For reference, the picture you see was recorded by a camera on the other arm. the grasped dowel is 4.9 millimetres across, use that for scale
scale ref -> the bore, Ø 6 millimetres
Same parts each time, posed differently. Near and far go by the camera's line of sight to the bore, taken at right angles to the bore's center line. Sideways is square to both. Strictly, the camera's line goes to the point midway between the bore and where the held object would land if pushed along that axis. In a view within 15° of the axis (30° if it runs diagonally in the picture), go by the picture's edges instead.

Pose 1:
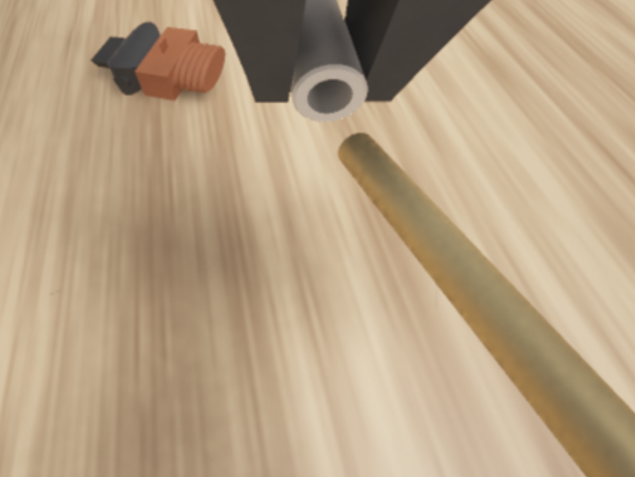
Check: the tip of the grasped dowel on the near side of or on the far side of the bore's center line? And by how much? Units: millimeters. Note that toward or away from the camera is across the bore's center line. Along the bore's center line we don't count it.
Far side, 3.9 mm
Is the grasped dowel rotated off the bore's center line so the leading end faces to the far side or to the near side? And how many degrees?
Far side, 6°
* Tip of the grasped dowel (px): [355, 148]
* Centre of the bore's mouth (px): [329, 96]
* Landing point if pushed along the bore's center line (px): [346, 114]

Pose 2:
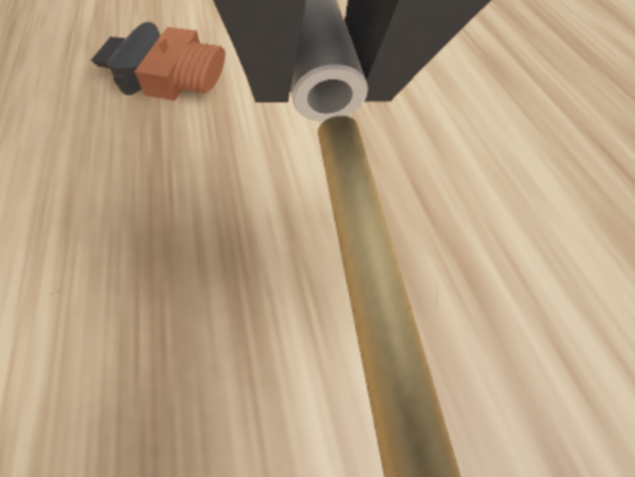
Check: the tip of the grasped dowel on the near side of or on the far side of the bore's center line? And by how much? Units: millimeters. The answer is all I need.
Near side, 0.1 mm
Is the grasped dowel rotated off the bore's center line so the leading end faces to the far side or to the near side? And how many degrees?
0°
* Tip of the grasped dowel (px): [337, 130]
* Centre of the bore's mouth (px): [329, 96]
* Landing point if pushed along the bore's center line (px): [329, 96]

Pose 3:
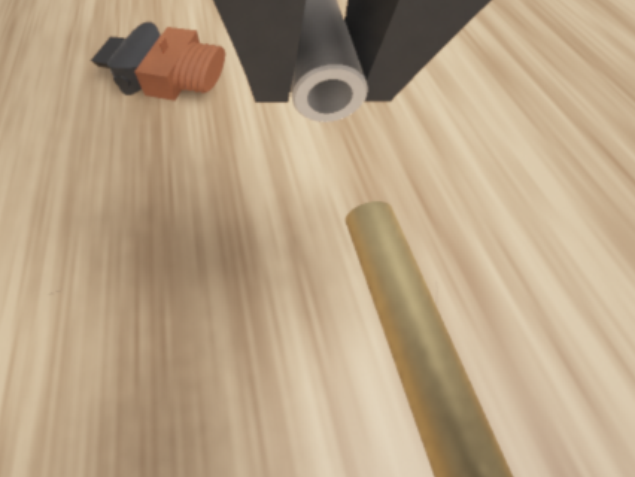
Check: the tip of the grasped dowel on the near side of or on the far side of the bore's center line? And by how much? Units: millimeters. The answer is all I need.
Far side, 0.9 mm
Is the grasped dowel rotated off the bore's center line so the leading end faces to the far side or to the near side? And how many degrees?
Near side, 3°
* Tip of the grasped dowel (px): [368, 215]
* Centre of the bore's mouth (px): [329, 96]
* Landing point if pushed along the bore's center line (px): [338, 100]

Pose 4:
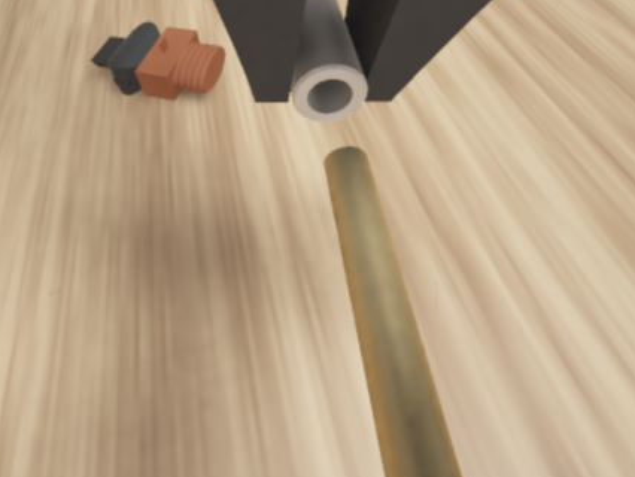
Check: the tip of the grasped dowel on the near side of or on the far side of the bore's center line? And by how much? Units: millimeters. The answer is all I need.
0.0 mm
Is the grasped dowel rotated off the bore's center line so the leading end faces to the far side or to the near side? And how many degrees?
0°
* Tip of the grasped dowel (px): [345, 161]
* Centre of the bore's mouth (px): [329, 96]
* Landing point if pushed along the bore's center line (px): [329, 96]

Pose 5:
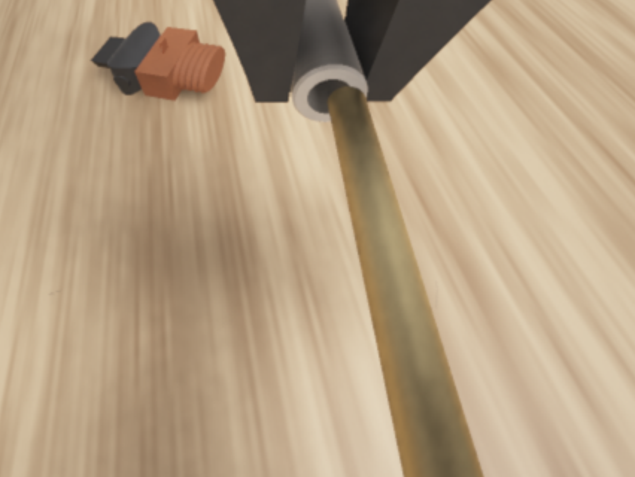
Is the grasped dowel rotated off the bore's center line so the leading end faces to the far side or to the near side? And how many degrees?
Far side, 2°
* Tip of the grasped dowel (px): [346, 101]
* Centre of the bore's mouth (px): [329, 96]
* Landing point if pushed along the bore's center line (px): [345, 96]

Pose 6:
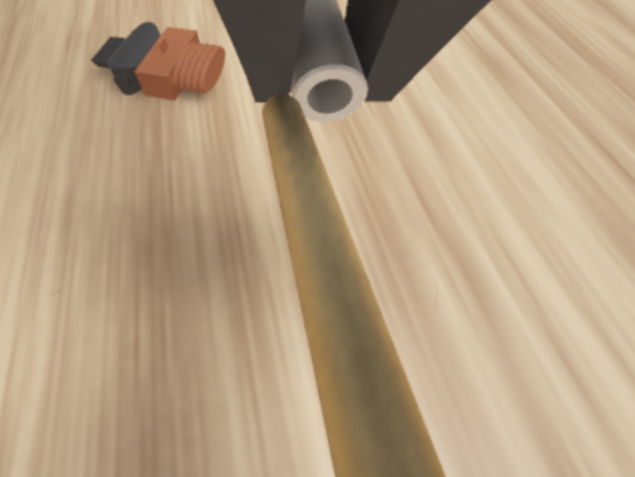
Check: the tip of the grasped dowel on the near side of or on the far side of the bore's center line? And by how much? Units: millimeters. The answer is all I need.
Near side, 3.2 mm
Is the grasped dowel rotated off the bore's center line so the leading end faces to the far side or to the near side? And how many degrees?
Far side, 14°
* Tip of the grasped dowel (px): [281, 112]
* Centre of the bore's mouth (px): [329, 96]
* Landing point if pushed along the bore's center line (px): [278, 87]

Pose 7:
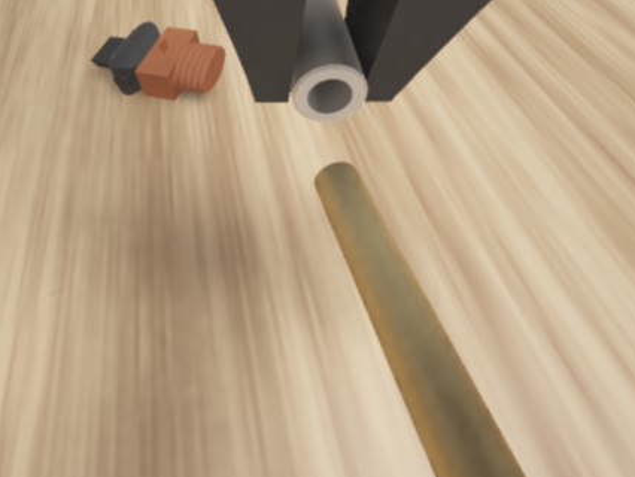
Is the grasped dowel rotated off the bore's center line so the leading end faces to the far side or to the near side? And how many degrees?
Far side, 5°
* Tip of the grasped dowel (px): [335, 178]
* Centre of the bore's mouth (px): [329, 96]
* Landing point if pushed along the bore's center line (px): [318, 98]

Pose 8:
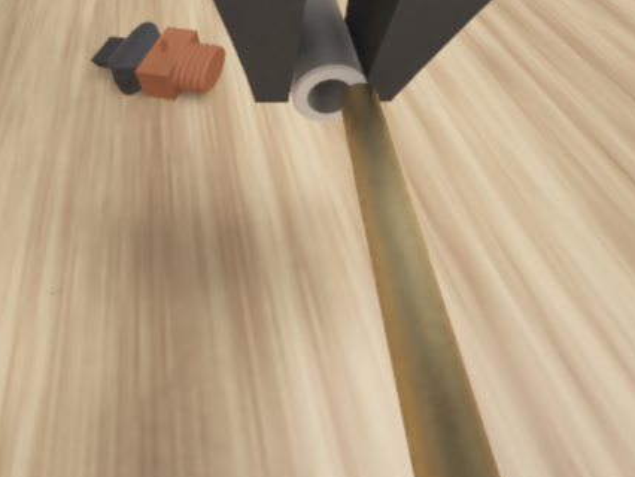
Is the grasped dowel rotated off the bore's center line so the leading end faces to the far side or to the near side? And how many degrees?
Far side, 5°
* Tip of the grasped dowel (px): [358, 98]
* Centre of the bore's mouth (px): [329, 96]
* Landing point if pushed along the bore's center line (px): [357, 95]
